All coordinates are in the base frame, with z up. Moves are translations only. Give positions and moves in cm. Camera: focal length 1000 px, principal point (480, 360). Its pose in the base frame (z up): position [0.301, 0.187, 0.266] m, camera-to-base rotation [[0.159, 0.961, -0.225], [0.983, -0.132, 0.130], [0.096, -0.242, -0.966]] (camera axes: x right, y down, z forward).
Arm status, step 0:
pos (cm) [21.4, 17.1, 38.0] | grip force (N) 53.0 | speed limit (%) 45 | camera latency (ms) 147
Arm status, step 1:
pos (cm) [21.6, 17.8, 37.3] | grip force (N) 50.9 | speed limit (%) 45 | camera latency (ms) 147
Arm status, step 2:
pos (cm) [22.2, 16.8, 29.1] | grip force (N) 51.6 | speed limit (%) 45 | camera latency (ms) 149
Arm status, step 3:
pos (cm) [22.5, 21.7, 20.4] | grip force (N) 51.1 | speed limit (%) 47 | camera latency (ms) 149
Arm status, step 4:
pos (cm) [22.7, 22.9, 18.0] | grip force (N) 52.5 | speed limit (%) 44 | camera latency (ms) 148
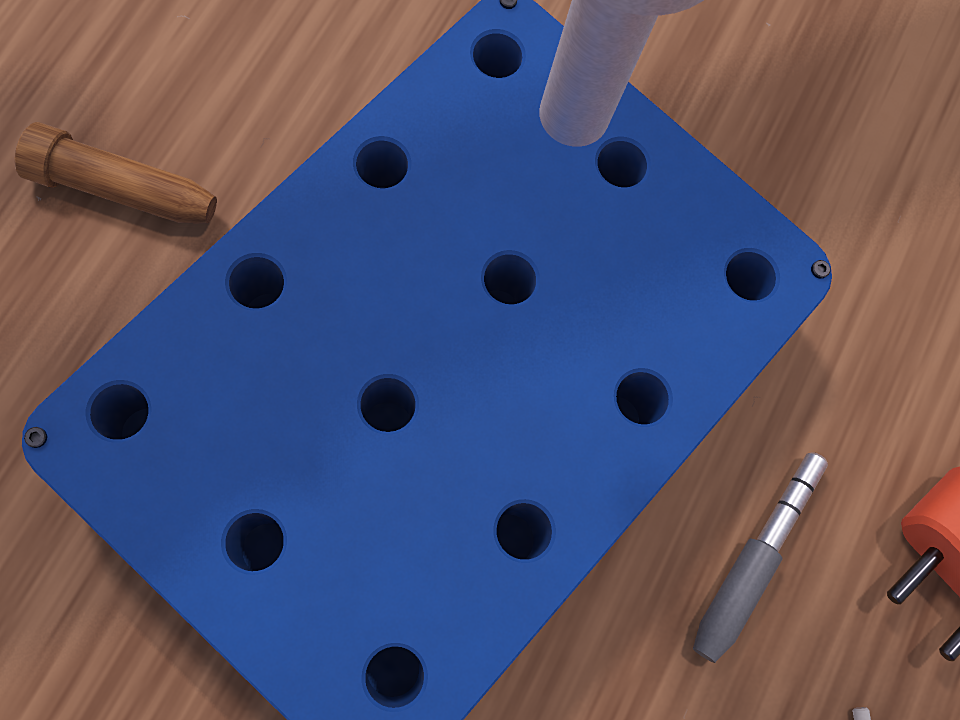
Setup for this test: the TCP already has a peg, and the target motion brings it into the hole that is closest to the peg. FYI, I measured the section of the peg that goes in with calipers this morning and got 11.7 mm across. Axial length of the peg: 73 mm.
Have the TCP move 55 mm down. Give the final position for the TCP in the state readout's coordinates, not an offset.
[22.7, 22.9, 12.5]
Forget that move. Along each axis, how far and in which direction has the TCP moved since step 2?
[0.5, 6.1, -11.1]
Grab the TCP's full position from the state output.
[22.7, 22.9, 18.0]
